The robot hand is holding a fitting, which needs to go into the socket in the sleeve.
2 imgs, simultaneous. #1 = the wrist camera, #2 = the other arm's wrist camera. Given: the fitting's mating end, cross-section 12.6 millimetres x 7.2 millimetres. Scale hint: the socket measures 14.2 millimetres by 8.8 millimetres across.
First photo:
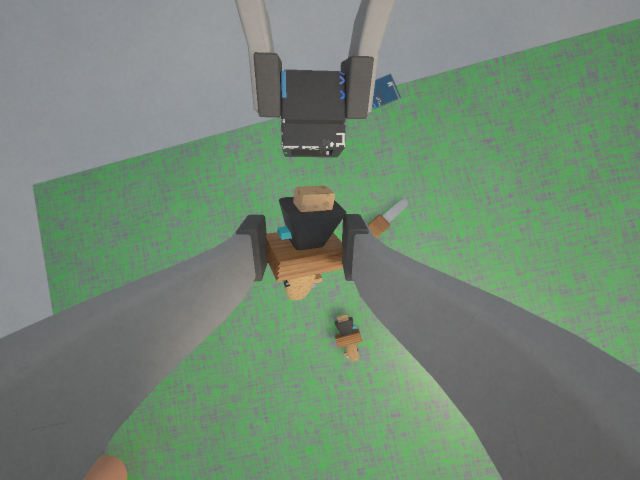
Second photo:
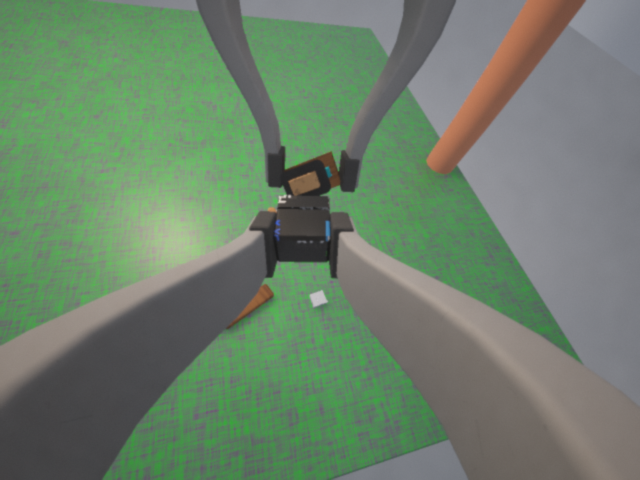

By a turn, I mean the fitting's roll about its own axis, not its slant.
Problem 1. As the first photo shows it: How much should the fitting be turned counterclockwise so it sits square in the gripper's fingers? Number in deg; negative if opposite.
-25
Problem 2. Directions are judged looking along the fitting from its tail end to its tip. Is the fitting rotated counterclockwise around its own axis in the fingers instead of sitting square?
no
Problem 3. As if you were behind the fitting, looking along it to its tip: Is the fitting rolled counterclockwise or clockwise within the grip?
clockwise
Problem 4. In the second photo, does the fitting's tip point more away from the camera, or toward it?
toward
